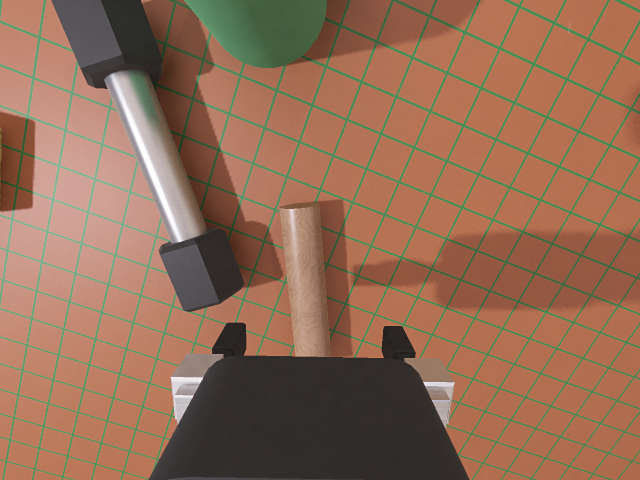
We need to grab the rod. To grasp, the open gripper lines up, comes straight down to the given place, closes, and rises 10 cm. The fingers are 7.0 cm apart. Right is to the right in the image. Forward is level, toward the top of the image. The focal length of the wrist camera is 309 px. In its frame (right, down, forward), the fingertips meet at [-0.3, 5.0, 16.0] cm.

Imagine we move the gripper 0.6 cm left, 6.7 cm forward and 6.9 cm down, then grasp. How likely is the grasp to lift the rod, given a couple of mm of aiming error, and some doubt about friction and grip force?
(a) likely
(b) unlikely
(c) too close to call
b

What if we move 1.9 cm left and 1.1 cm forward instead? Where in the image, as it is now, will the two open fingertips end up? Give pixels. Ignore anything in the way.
[207, 316] and [345, 319]

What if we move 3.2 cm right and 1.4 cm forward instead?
[308, 310] and [446, 313]

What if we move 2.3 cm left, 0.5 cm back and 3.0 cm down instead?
[220, 317] and [335, 319]

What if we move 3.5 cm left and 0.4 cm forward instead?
[177, 330] and [314, 332]

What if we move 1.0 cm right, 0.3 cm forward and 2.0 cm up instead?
[259, 355] and [414, 358]

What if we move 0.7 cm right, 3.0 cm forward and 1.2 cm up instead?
[252, 291] and [405, 294]
